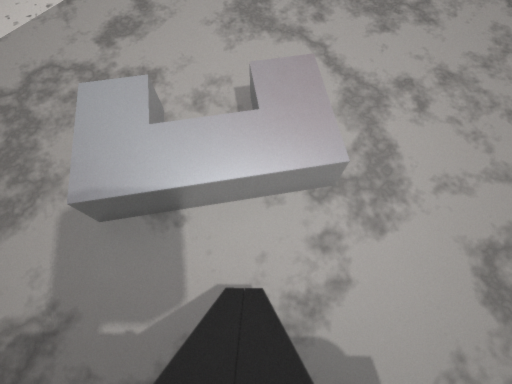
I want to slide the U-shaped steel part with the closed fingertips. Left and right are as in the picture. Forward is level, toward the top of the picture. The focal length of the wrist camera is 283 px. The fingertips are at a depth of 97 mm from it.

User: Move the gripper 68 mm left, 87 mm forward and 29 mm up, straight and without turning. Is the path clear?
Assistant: No
